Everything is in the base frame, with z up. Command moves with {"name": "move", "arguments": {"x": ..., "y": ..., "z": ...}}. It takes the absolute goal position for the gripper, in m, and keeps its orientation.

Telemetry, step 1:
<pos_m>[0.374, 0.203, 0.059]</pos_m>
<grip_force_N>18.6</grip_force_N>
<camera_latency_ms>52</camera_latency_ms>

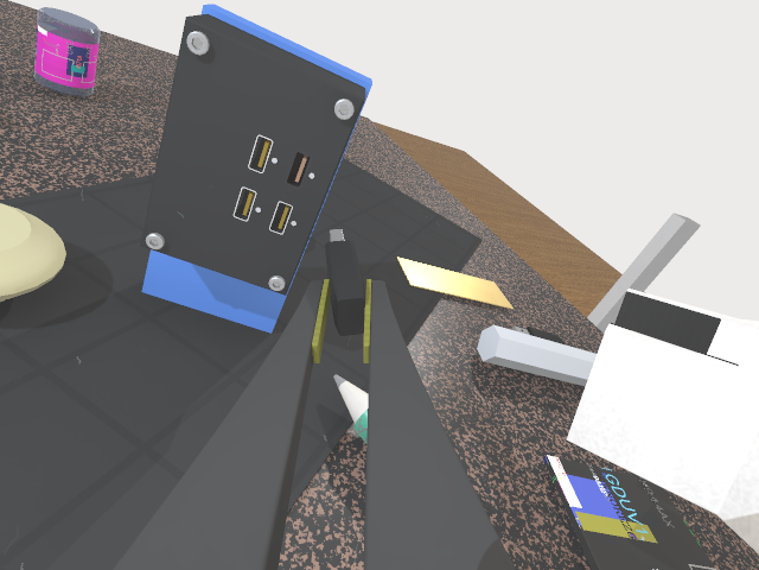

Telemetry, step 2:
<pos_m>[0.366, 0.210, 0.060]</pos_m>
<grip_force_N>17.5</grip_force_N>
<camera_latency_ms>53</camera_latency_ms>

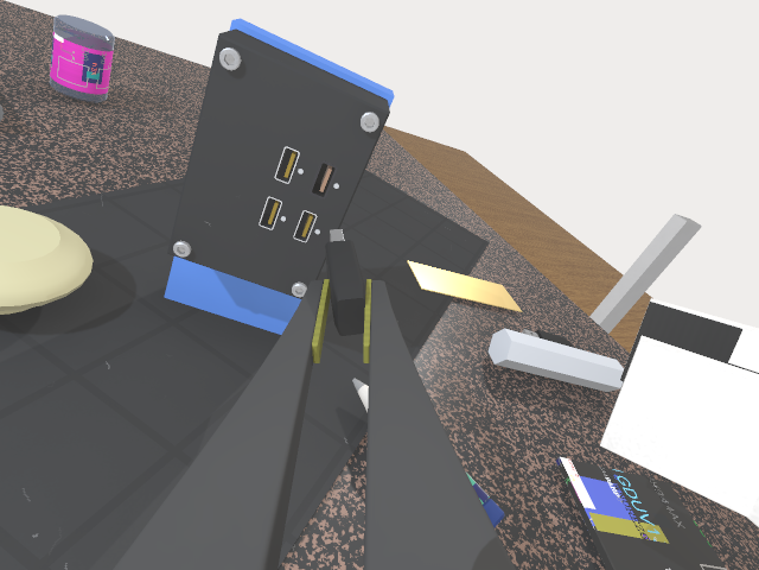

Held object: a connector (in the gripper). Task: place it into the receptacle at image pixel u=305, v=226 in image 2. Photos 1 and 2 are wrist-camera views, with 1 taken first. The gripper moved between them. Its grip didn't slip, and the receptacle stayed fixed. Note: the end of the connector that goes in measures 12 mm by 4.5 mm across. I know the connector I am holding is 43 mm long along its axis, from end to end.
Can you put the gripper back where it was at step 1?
{"name": "move", "arguments": {"x": 0.374, "y": 0.203, "z": 0.059}}

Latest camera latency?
53 ms
